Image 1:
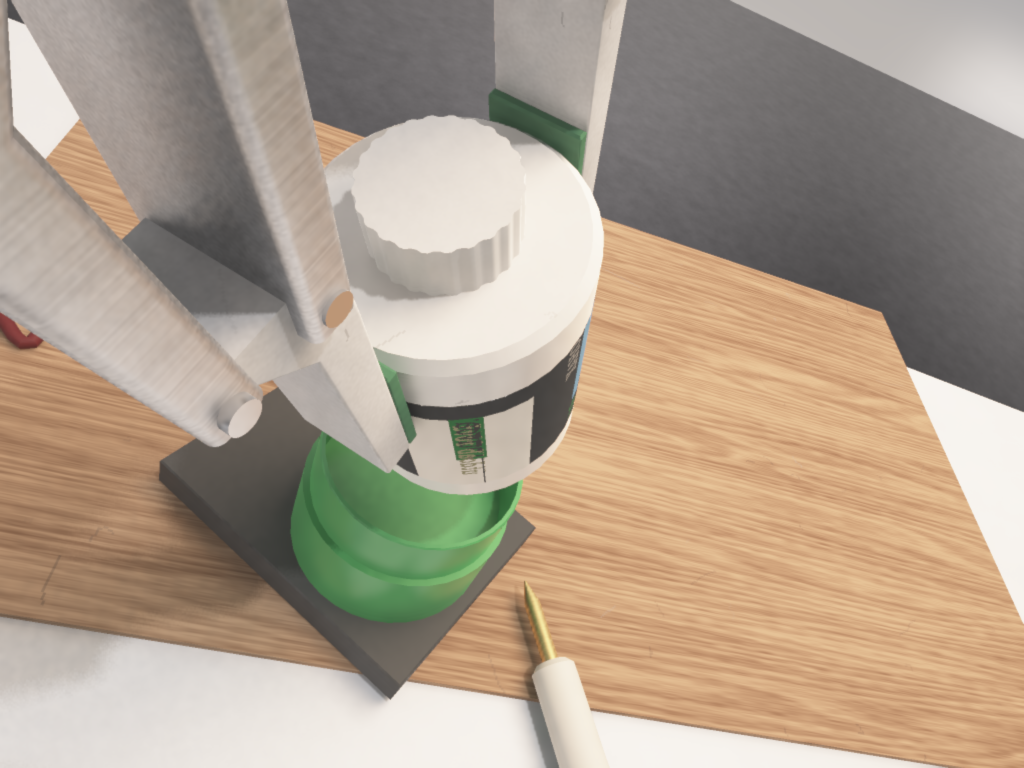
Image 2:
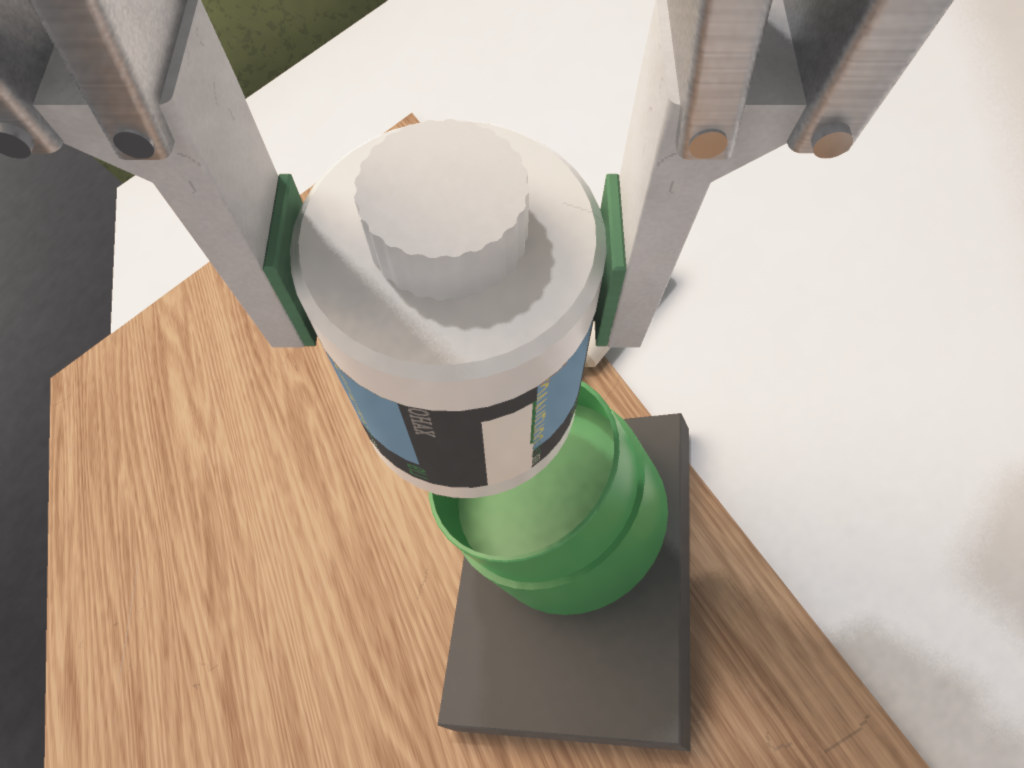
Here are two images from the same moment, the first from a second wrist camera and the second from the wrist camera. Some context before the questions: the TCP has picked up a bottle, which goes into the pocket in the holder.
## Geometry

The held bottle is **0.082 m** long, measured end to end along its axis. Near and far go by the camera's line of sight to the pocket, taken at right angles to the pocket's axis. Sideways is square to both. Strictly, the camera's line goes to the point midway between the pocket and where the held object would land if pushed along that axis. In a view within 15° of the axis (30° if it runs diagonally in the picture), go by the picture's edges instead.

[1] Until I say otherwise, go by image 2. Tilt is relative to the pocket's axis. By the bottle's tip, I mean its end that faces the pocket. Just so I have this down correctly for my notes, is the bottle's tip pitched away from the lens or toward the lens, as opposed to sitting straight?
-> Away

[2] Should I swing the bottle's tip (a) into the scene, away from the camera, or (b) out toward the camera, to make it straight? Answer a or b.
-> b

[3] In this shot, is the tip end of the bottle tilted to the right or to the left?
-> It's tilted to the left.

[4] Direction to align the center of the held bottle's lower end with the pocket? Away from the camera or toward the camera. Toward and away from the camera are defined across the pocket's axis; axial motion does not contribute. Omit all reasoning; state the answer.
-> Toward

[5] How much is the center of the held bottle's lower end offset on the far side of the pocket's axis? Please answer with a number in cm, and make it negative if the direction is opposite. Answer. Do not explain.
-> 0.23

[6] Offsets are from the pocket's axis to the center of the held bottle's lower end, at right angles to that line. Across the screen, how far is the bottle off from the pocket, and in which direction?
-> 1.8 mm to the right

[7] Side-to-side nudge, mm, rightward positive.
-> -1.8 mm
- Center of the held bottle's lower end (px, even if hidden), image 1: x=467, y=394
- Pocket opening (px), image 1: x=426, y=454
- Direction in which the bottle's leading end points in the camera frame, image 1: [0.00, 0.42, 0.91]
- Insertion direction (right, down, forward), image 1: [-0.35, 0.62, 0.70]
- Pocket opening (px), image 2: x=518, y=459
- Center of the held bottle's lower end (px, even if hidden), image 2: x=469, y=397
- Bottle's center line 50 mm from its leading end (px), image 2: x=455, y=293
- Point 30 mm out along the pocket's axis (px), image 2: x=471, y=409
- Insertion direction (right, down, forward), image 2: [0.41, 0.51, 0.75]
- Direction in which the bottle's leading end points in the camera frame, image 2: [0.00, 0.42, 0.91]
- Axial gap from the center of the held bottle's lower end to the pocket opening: 3.13 cm
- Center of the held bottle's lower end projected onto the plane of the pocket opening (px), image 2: x=518, y=450
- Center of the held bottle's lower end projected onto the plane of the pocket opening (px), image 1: x=434, y=460
